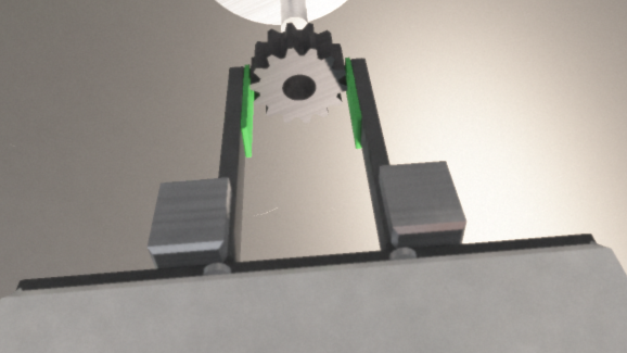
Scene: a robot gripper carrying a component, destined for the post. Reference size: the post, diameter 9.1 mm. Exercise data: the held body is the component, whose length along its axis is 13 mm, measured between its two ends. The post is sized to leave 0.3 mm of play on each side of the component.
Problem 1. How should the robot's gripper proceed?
It's lined up and straight, so guide it straight on.
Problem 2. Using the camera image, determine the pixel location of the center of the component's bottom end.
[297, 60]
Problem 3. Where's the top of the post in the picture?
[295, 28]
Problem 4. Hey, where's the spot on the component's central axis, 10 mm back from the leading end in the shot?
[298, 81]
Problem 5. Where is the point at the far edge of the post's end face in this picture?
[295, 40]
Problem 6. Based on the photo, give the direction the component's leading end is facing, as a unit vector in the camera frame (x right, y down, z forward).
[-0.07, -0.60, 0.80]
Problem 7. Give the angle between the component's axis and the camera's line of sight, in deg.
37
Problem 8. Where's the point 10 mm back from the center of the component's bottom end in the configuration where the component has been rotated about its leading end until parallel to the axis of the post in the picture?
[299, 81]
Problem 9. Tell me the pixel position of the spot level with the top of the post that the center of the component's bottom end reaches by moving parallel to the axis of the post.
[295, 29]
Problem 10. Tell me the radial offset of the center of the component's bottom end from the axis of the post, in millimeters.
0
